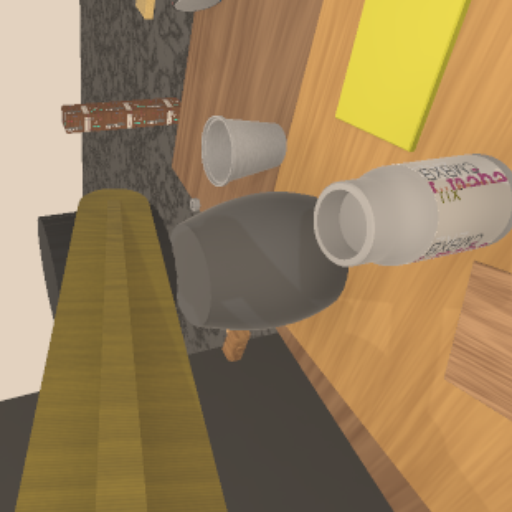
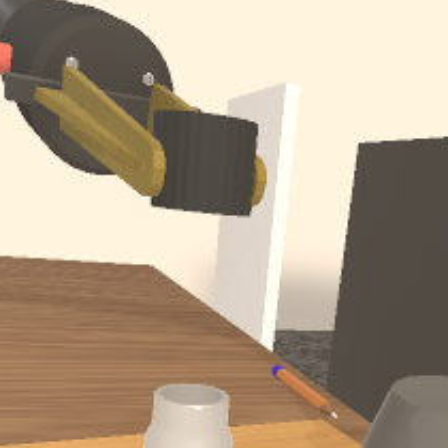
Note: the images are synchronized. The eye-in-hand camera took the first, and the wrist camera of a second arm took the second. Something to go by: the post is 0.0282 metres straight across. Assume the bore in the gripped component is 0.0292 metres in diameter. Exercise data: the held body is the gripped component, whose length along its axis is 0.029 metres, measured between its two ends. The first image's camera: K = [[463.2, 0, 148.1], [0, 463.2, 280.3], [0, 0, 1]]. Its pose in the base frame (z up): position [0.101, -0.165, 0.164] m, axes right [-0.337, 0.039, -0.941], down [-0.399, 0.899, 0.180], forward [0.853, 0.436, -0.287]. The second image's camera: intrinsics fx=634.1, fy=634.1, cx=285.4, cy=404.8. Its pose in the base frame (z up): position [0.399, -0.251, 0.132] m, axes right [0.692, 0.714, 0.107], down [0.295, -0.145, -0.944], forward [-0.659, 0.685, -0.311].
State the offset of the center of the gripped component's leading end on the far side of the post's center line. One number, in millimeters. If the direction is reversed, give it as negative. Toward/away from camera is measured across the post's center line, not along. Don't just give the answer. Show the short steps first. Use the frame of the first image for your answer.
The first image: leading end at (154, 262), post at (340, 225)
The second image: leading end at (201, 210), post at (192, 394)
Let g be the gap along the axis, d the offset away from the first image's camera, and s the offset downward in the first image
s ≈ 1.3 mm
In the first image it looks 49.5 mm out along the axis: 0.77 g + 0.64 d = 49.5
In the second image it looks 63.4 mm out along the axis: 0.95 g - 0.14 d + 0.27 s = 63.4
Solving: g = 66.1 mm, d = -2.1 mm
Answer: -2.1

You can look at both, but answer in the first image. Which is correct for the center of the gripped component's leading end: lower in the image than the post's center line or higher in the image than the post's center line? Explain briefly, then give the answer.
Leading end at (154, 262), post at (340, 225)
Gap along the axis ≈ 66.0 mm
Pushed straight on, it lands at (344, 228)
Its miss has a component of 4.0 px down in the image
Scale that way ≈ 3.07 px/mm
Offset = 4.0 / 3.07 = 1.3 mm
Answer: Lower

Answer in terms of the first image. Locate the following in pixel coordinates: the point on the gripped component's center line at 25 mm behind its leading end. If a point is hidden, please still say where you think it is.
(66, 278)

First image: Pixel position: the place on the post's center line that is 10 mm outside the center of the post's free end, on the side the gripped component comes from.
(314, 229)

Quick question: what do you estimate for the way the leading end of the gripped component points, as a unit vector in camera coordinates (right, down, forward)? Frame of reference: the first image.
[0.94, -0.18, 0.29]

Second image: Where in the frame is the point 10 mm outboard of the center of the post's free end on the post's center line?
(193, 368)

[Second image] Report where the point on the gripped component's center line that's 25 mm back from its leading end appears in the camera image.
(205, 132)

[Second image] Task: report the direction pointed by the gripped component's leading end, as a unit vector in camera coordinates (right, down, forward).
[-0.11, 0.94, 0.31]

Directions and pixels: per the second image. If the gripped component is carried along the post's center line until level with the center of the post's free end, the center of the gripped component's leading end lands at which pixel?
(189, 392)
